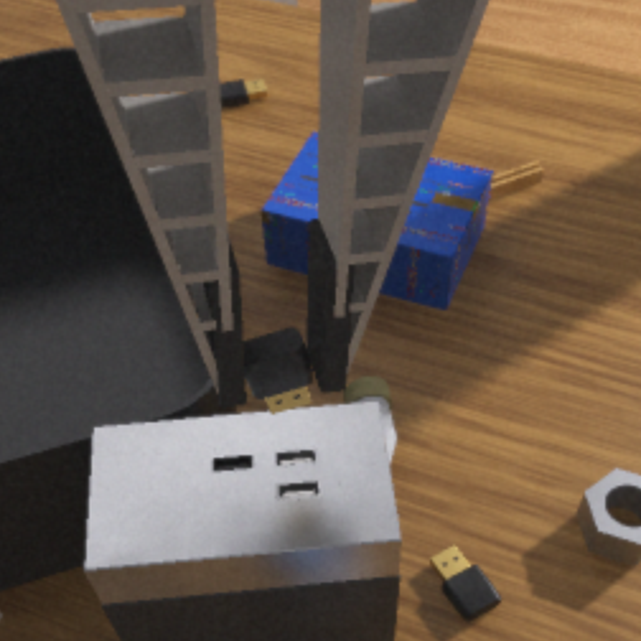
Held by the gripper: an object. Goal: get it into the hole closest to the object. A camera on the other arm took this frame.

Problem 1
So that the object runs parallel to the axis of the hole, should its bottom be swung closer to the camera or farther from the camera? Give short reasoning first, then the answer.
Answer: Bottom at (289, 402)
20 mm back along its center line: (276, 365)
If it were straight, that would be at (284, 354)
The difference has a component of 9.5 px closer to the camera
At about 2.83 px/mm, that's 9.5 / 2.83 = 3.4 mm
Its top leans asin(3.4 / 20) = 10° that way, so its bottom points farther from the camera
Final answer: closer
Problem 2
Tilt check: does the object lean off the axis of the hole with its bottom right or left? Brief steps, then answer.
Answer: Bottom at (289, 402)
20 mm back along its center line: (276, 365)
If it were straight, that would be at (284, 354)
The difference has a component of 9.2 px left
At about 3.78 px/mm, that's 9.2 / 3.78 = 2.4 mm
Its top leans asin(2.4 / 20) = 7° that way, so its bottom points right
Final answer: right
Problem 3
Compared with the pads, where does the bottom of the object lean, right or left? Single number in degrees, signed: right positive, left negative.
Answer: 13
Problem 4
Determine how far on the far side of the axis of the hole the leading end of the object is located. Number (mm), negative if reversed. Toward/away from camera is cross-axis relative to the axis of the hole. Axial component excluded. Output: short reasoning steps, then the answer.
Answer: Bottom at (289, 402), hole at (295, 457)
Gap along the axis ≈ 26.5 mm
Pushed straight in, it lands at (295, 457)
Its miss has a component of 0.1 px closer to the camera
Scale that way ≈ 2.6 px/mm
Offset = 0.1 / 2.6 = 0.0 mm
Final answer: 0.0
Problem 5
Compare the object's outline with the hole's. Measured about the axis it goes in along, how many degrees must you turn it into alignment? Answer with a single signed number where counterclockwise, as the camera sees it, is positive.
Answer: -8 degrees
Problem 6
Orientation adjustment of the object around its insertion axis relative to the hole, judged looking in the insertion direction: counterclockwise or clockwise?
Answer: clockwise
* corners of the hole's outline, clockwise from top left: (275, 453), (314, 449), (315, 461), (276, 465)
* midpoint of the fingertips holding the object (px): (277, 376)
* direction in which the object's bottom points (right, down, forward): [0.13, 0.35, 0.93]
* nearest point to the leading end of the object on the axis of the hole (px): (289, 402)
